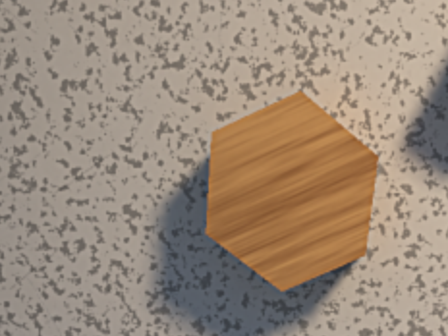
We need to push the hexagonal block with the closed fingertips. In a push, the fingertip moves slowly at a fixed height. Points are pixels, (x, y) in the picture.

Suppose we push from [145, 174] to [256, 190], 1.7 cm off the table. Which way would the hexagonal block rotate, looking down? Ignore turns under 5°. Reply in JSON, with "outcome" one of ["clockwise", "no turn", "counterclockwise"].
{"outcome": "no turn"}
